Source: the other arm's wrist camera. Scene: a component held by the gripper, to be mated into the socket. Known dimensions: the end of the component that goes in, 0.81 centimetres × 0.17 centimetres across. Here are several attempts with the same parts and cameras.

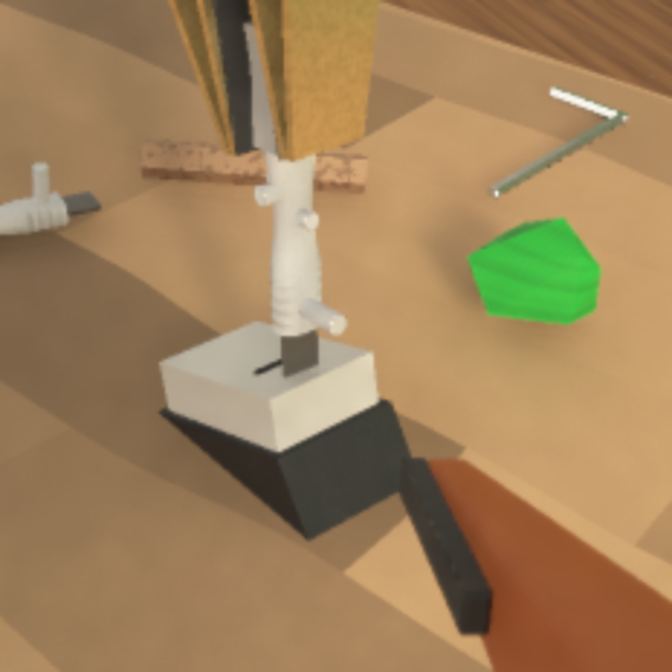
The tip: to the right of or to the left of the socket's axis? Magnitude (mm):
4.9 mm right

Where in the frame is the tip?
[298, 370]

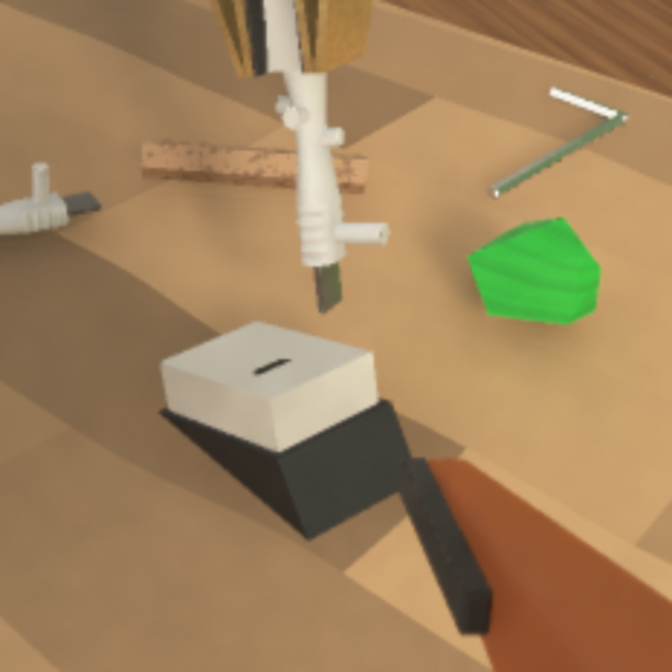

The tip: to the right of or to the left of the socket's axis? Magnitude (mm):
12.2 mm right

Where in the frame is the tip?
[329, 307]

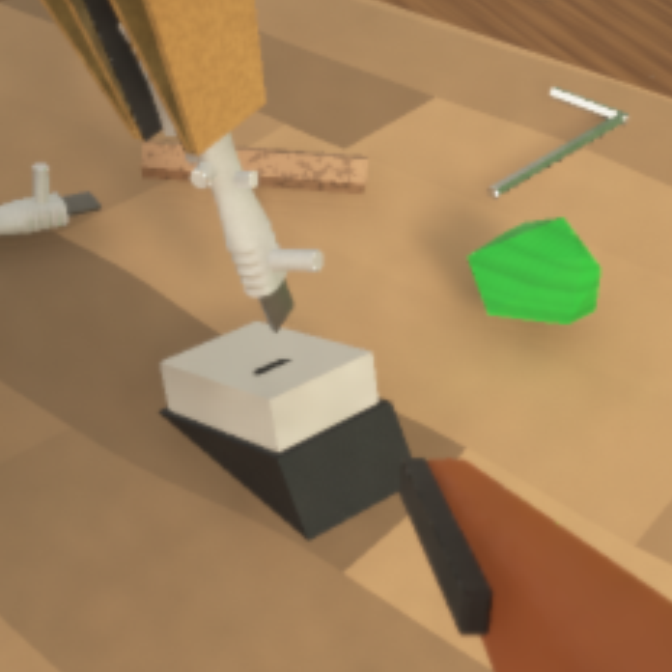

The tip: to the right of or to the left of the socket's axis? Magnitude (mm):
3.3 mm right

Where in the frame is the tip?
[282, 319]

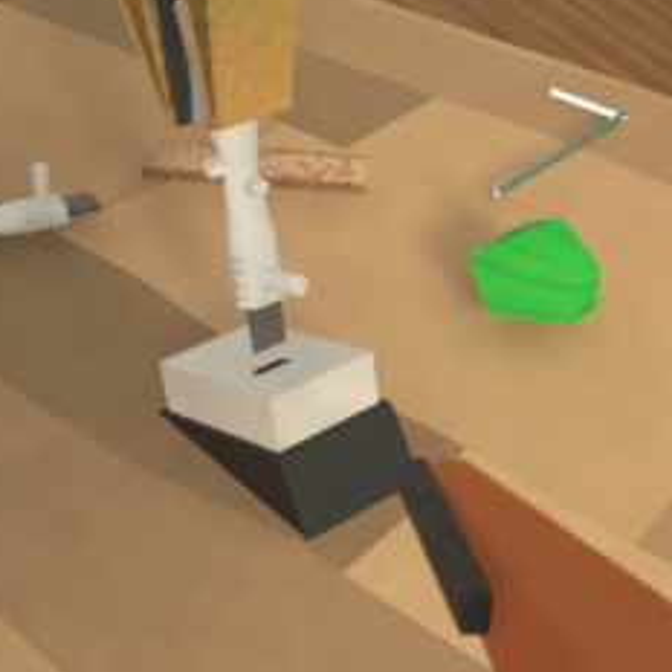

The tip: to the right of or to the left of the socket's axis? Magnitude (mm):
0.0 mm

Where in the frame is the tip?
[268, 346]

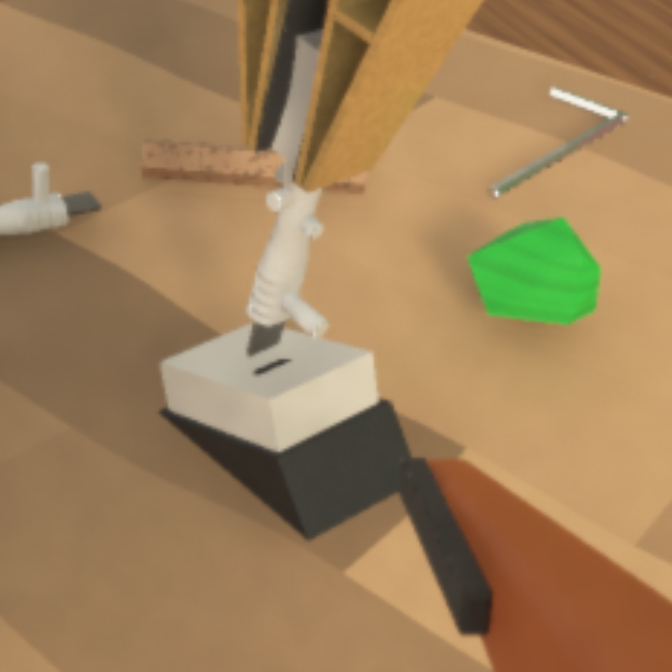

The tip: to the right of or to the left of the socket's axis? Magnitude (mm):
1.3 mm left

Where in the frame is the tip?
[261, 348]

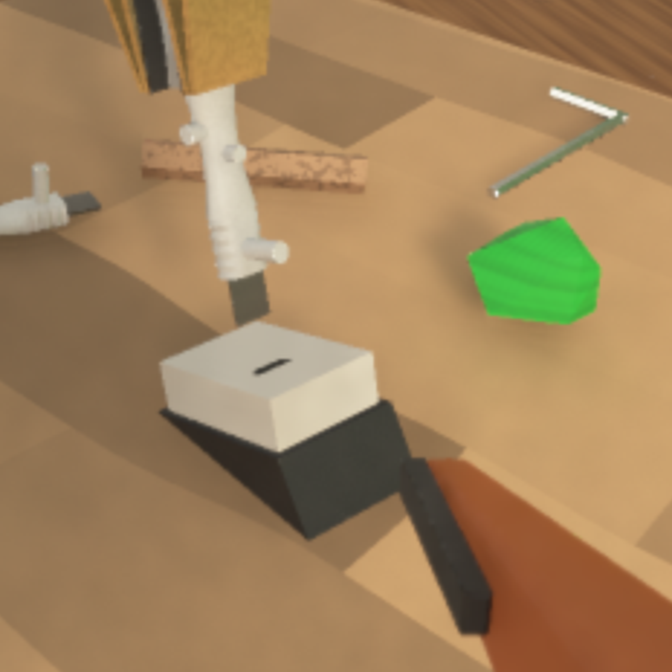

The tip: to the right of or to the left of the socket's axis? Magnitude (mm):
2.2 mm left

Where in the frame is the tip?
[251, 319]

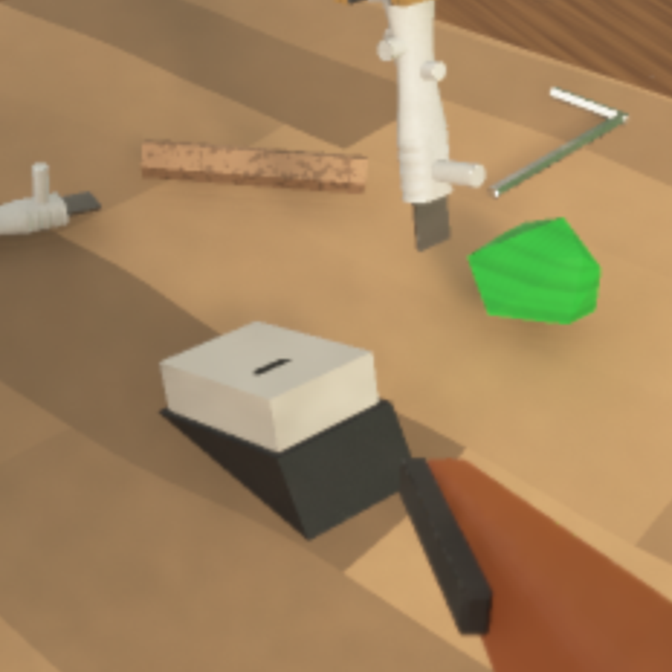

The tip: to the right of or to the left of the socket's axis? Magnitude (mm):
31.6 mm right

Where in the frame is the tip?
[431, 244]

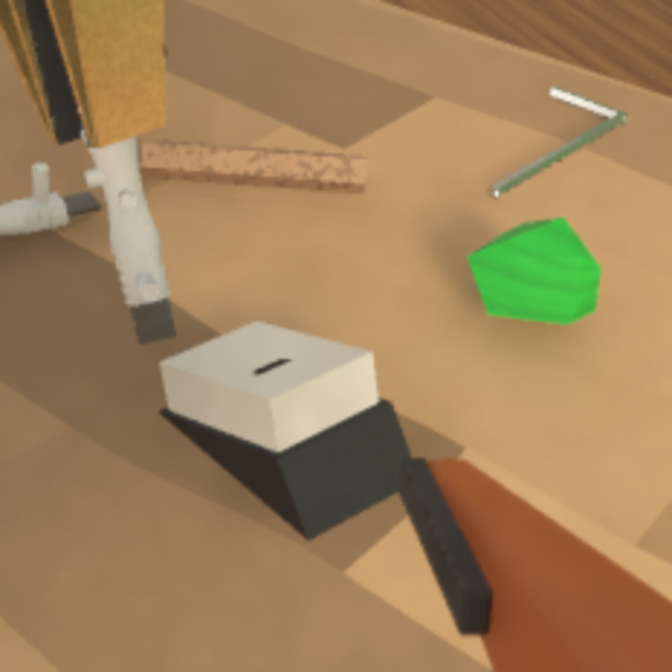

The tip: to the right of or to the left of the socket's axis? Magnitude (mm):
21.1 mm left

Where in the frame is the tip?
[157, 339]
